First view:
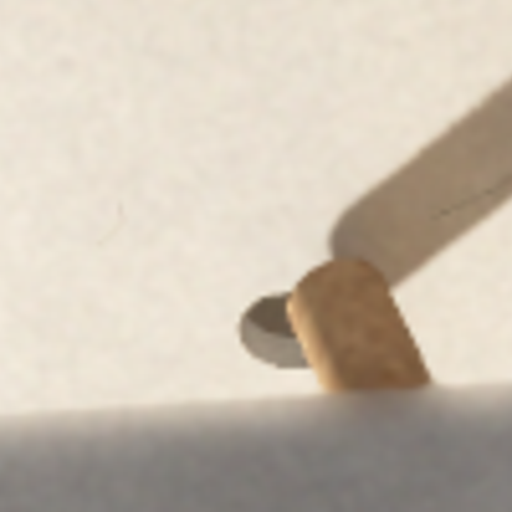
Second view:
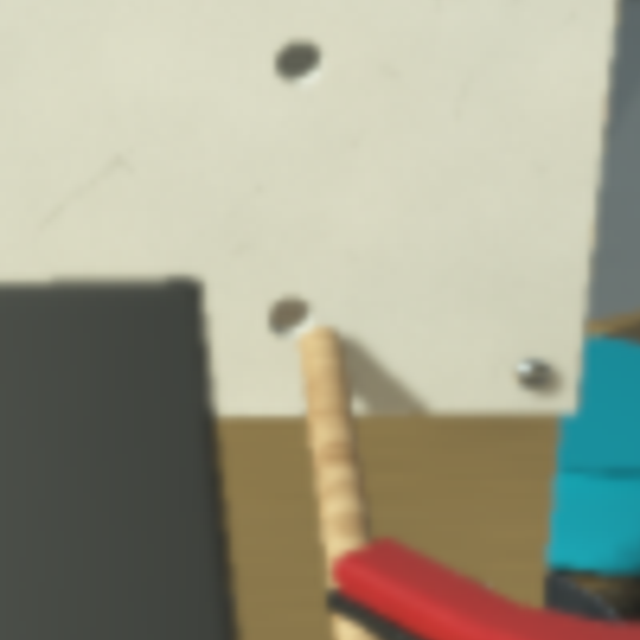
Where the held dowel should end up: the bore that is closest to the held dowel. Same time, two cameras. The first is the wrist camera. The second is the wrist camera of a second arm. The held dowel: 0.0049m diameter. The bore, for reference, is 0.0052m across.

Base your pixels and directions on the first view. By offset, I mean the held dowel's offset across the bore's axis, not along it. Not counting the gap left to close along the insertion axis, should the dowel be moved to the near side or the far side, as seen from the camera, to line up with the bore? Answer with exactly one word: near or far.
far
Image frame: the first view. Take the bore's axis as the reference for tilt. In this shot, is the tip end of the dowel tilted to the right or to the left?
It's tilted to the left.
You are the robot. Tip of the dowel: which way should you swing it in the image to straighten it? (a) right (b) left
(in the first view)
a
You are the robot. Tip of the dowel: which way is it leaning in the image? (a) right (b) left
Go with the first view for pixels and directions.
b
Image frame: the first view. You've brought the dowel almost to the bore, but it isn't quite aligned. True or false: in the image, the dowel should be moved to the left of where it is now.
True
